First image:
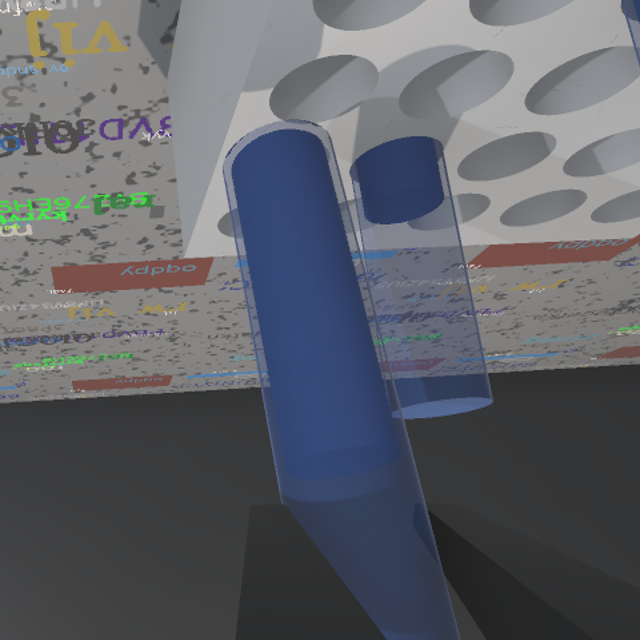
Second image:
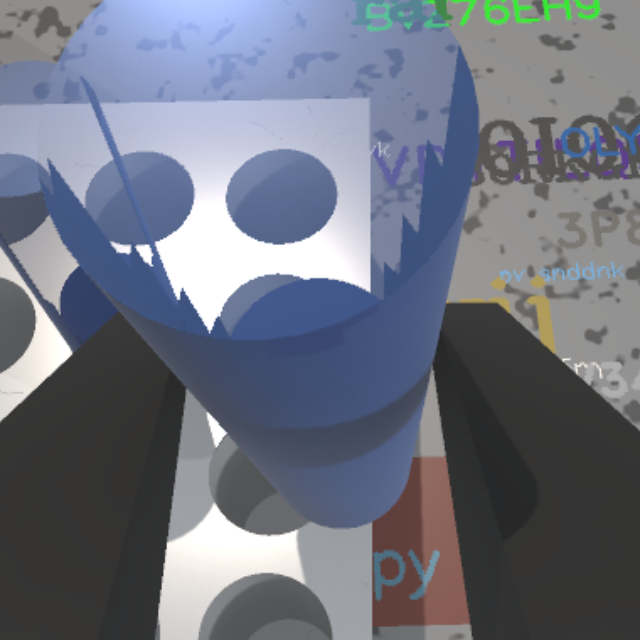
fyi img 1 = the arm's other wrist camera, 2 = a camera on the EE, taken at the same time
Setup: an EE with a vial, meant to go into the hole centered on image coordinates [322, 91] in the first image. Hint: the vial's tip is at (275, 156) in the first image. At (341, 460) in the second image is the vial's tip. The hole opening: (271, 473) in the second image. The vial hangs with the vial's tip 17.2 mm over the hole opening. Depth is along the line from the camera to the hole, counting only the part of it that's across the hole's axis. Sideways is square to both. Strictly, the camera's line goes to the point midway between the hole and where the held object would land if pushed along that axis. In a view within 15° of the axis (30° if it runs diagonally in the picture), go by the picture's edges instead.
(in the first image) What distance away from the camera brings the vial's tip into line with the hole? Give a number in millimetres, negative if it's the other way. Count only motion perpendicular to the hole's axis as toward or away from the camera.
7.5

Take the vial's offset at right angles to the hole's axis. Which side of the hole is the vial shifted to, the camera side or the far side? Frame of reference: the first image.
The camera side, 7.5 mm.

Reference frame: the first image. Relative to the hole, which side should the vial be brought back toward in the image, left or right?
Right

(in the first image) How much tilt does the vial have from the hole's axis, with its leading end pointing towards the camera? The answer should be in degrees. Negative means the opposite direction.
-8.1
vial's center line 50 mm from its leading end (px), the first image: (322, 371)
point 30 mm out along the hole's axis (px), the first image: (342, 215)
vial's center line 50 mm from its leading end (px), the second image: (326, 401)
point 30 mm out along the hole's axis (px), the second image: (254, 419)
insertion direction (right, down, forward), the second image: [0.06, 0.41, 0.91]
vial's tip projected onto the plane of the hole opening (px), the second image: (344, 487)
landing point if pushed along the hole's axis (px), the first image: (266, 85)

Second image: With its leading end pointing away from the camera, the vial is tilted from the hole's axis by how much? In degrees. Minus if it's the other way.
8.6

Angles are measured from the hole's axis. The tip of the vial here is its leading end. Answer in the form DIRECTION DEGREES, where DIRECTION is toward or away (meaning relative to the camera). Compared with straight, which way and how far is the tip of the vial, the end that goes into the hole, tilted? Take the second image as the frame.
away 8.6
